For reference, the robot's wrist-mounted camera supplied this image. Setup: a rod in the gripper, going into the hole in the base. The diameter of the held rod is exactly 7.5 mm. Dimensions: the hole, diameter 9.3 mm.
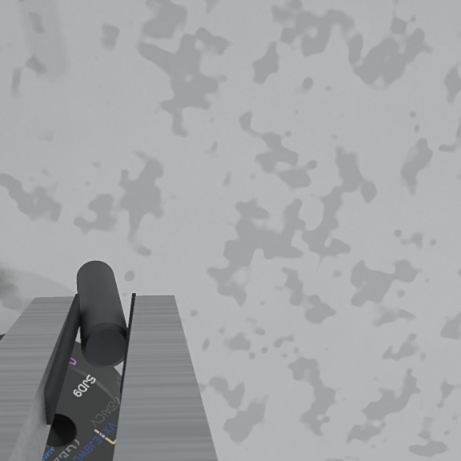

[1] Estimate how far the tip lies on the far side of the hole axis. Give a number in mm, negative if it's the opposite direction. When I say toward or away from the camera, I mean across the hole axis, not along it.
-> -46
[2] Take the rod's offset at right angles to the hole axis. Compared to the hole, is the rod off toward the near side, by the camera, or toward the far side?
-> Toward the near side, 46 mm.
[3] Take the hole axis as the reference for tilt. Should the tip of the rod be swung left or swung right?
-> It should be swung right.
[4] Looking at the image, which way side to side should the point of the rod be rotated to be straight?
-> Right
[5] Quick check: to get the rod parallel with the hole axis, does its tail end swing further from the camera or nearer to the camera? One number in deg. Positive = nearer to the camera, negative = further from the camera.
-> -5.9
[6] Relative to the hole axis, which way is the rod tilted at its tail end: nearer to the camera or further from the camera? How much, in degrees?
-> 5.9° nearer
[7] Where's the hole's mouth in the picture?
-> [55, 431]
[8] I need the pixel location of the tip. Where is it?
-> [95, 277]
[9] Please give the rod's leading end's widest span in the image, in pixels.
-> 30
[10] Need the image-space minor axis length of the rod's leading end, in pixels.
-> 28
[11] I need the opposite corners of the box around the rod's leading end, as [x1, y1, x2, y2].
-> [80, 263, 110, 291]
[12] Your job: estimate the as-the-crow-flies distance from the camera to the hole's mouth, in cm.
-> 17.2 cm
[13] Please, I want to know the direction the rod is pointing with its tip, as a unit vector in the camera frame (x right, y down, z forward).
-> [-0.21, -0.26, 0.94]
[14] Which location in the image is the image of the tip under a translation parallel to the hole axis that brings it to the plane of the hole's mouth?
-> [101, 253]
